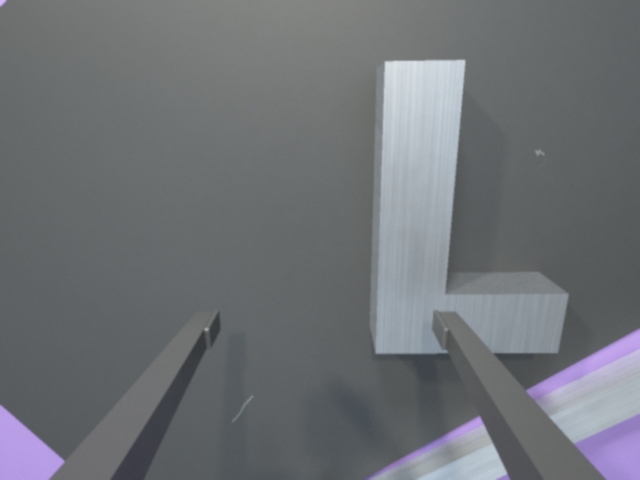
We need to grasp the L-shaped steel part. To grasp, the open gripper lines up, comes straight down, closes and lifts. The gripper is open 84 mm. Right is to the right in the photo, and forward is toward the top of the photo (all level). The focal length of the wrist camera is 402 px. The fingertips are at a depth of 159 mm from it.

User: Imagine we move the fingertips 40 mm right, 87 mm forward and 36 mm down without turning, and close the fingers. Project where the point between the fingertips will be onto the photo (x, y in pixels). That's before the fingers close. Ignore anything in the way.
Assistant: (422, 89)

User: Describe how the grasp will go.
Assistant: It swings in the fingers, since they grip too far from its center of mass.
